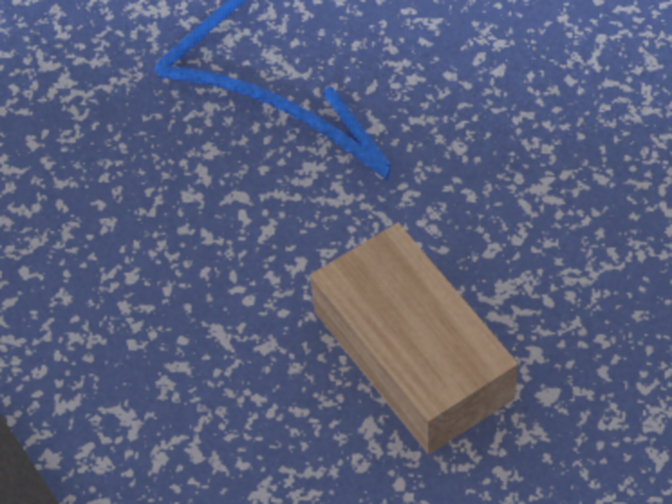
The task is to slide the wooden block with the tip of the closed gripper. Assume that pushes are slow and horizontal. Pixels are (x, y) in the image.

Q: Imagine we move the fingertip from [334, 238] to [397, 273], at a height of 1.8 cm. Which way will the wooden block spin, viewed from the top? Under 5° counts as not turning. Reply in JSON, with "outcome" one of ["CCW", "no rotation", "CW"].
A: {"outcome": "CW"}
